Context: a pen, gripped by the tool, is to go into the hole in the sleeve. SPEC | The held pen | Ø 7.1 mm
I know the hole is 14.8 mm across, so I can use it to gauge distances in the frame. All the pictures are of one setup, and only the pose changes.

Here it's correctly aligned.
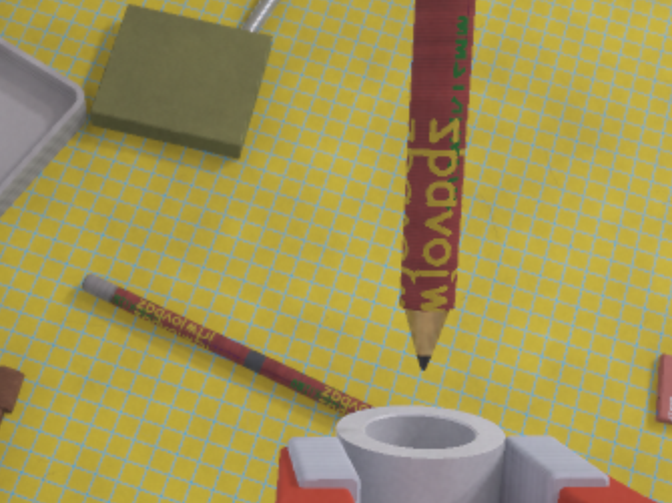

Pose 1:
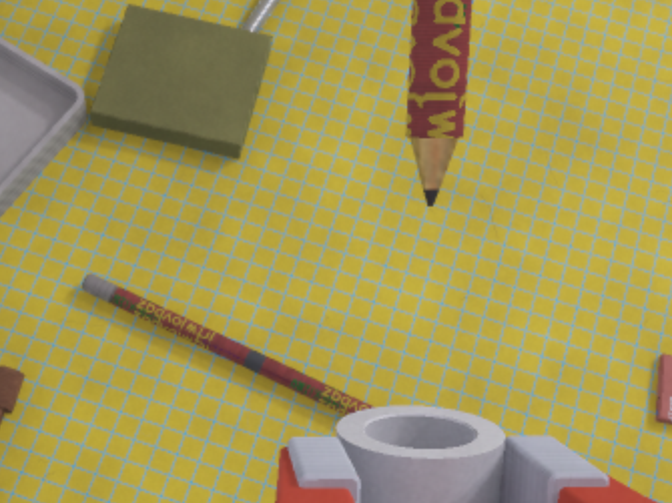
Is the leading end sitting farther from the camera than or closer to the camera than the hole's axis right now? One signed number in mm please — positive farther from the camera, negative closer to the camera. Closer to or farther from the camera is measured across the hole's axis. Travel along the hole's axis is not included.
1.8

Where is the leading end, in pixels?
(430, 206)

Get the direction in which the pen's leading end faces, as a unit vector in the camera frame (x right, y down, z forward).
[0.00, 0.95, 0.30]

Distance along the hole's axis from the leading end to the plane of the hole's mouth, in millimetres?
29.6 mm

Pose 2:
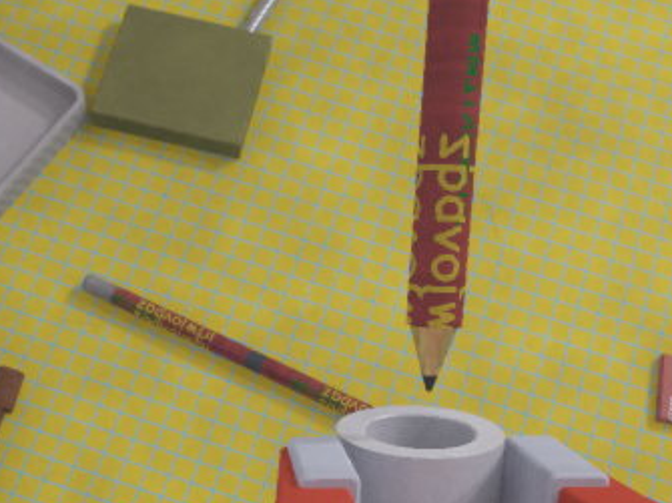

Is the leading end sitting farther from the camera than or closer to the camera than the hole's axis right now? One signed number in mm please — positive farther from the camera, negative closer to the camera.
-3.4

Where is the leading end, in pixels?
(428, 390)

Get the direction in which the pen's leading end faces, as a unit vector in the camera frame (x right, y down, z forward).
[-0.04, 0.98, 0.20]

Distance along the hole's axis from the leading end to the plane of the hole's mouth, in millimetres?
6.5 mm

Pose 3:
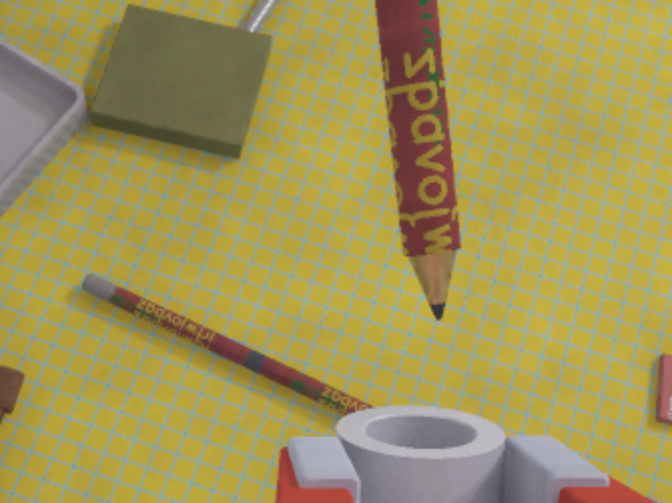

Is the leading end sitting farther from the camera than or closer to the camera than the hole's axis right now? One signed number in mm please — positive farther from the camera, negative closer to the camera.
-4.6

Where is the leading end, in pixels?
(439, 319)

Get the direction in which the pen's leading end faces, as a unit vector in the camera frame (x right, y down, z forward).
[0.15, 0.96, 0.22]

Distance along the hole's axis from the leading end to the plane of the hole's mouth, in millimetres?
16.3 mm

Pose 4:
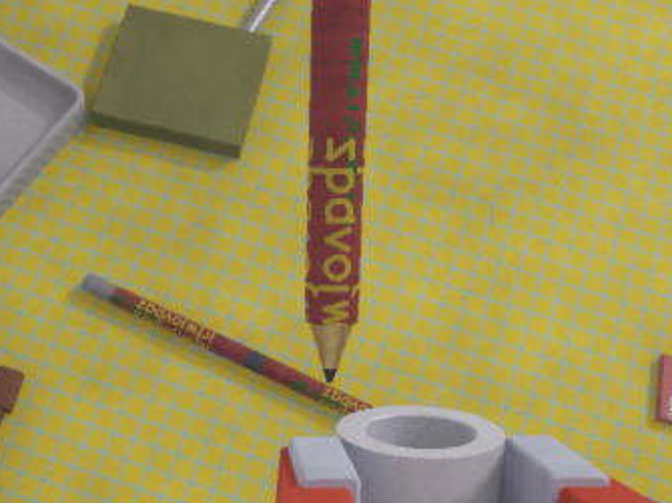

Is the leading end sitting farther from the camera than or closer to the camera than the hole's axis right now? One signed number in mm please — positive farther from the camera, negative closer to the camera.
0.1

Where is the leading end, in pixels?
(329, 382)

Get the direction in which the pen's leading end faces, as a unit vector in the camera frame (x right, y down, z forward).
[0.00, 0.95, 0.30]

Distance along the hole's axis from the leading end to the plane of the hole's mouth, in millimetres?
6.1 mm

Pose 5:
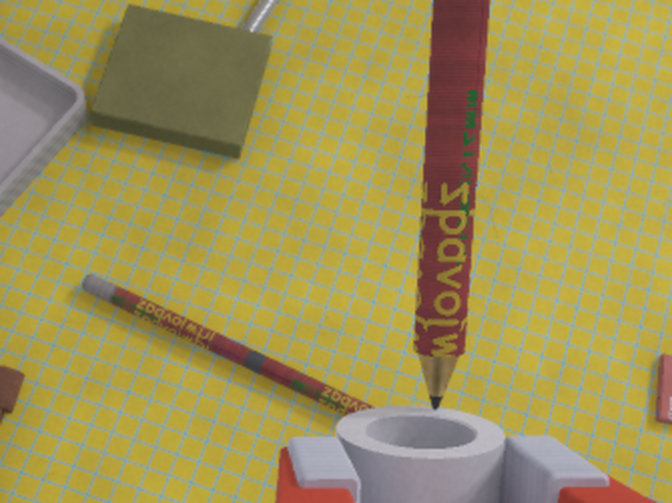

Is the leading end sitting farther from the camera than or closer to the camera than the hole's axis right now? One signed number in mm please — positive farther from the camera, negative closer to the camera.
9.6

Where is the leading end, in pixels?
(435, 409)

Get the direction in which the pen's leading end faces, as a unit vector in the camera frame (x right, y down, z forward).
[0.00, 0.95, 0.30]

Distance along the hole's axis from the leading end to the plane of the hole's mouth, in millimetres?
0.2 mm

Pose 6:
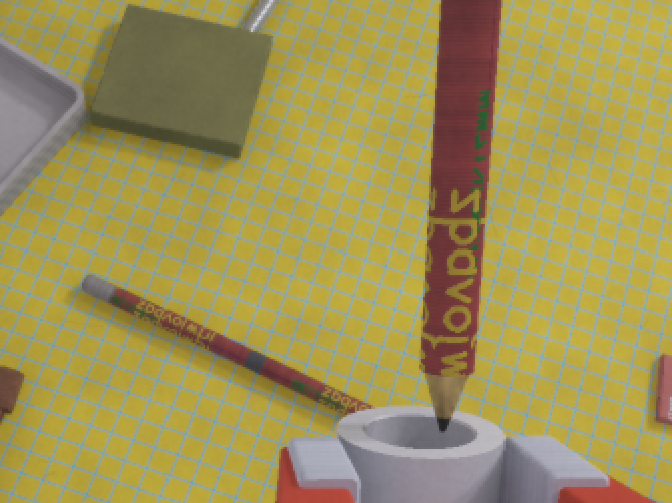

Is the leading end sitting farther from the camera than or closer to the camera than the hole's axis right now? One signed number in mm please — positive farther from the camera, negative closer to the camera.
-0.3

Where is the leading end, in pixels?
(443, 431)

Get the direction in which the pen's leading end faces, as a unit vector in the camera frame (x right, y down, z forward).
[0.00, 0.95, 0.30]

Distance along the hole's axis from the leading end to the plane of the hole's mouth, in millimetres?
0.2 mm

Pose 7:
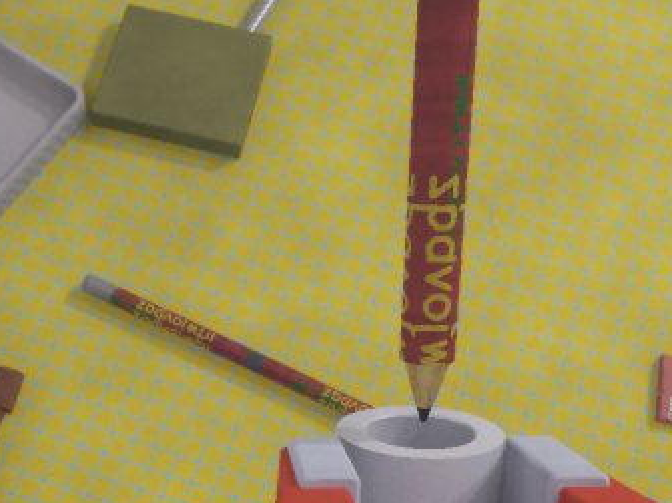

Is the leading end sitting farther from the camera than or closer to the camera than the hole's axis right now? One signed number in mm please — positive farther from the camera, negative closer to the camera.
-2.4

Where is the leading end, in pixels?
(423, 421)

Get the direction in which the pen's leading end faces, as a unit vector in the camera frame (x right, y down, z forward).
[0.00, 0.95, 0.30]

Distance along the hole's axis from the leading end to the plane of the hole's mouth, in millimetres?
2.0 mm
